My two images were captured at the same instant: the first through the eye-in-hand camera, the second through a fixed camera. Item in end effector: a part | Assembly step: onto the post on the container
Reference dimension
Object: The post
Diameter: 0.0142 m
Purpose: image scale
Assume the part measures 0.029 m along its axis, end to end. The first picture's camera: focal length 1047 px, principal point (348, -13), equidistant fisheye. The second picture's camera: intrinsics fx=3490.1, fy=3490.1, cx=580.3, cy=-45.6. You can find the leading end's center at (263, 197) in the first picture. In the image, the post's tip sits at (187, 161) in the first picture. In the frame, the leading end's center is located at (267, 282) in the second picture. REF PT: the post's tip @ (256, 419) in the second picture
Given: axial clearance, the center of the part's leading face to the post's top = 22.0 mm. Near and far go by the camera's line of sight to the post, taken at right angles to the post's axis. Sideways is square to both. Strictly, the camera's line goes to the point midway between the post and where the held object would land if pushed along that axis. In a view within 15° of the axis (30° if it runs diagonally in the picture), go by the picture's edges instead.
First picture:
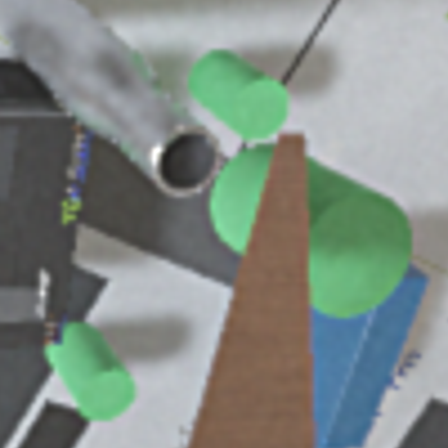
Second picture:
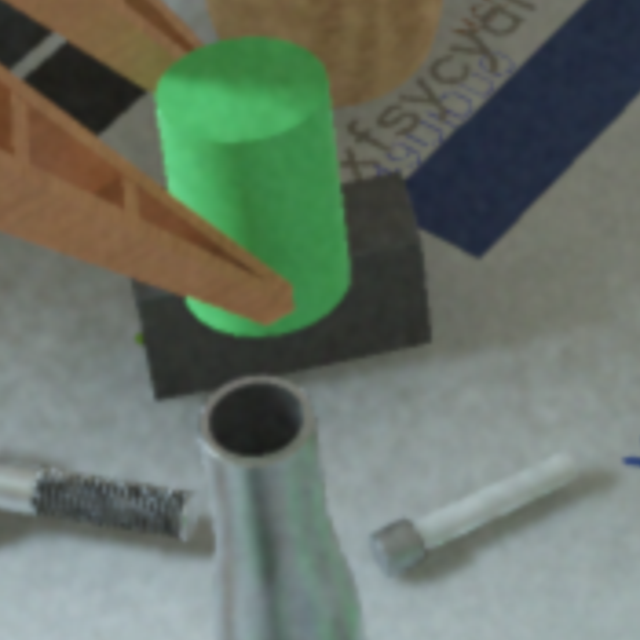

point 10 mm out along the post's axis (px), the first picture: (212, 184)
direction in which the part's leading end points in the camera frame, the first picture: [-0.54, -0.13, 0.83]
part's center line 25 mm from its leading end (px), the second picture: (245, 113)
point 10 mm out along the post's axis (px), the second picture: (247, 365)
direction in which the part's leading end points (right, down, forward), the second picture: [0.05, 0.81, 0.58]
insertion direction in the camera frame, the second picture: [0.04, 0.73, 0.68]
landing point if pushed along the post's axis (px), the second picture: (285, 403)
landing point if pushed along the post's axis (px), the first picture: (204, 146)

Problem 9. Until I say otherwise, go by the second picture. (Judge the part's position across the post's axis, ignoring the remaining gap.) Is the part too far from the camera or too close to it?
Too far from the camera, by 1.7 mm.

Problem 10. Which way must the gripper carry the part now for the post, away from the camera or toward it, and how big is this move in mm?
Toward the camera, 1.7 mm.

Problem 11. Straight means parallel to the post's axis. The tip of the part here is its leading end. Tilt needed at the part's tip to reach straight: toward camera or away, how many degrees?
Away, 8°

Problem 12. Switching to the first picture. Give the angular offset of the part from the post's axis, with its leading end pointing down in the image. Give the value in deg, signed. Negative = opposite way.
5

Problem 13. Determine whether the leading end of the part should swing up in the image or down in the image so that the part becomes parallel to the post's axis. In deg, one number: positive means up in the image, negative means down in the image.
5
